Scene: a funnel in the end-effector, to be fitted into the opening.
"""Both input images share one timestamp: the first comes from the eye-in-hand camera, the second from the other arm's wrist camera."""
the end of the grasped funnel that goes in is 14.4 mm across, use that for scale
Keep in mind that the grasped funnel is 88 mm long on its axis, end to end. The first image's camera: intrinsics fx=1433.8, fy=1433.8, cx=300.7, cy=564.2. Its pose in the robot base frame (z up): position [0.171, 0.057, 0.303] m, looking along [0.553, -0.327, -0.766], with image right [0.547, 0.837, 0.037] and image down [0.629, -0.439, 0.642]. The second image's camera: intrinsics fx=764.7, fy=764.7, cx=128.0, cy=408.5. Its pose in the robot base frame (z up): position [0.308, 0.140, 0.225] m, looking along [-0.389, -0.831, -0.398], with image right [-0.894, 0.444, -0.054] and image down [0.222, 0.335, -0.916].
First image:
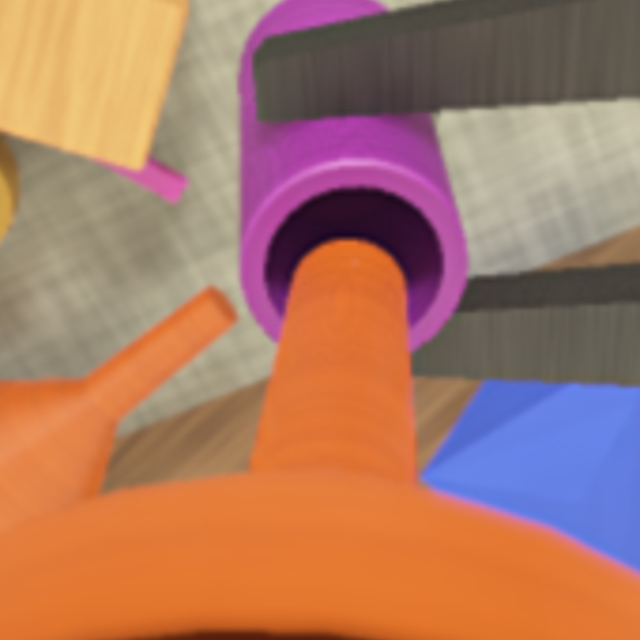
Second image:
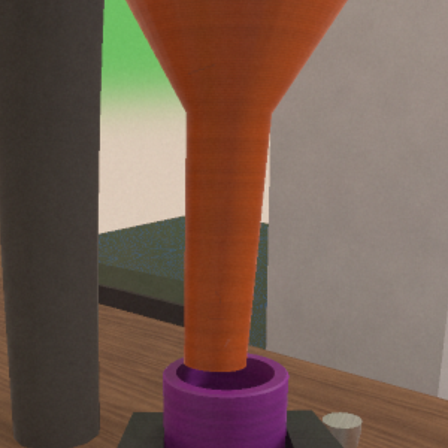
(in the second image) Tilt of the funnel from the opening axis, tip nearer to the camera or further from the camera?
Nearer
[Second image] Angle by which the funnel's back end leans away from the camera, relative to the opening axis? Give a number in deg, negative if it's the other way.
6
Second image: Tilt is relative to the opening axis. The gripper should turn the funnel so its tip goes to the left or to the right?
So the tip goes to the right.
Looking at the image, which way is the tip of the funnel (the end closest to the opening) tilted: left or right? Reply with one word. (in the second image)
left
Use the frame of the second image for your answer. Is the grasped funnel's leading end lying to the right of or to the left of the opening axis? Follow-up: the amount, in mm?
2 mm left
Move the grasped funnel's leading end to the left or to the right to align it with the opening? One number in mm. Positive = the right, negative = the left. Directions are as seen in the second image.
2
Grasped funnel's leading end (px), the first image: (348, 294)
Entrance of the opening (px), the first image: (354, 270)
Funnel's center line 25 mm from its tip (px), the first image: (337, 422)
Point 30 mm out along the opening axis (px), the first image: (377, 437)
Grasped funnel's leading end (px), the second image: (214, 363)
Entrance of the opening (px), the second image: (225, 371)
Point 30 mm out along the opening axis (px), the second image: (227, 206)
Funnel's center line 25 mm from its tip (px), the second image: (222, 225)
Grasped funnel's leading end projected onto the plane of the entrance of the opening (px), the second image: (214, 370)
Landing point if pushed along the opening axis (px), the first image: (347, 288)
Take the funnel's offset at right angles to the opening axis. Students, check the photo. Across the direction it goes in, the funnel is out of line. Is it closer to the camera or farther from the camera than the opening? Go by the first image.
Farther
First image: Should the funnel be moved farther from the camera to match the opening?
No
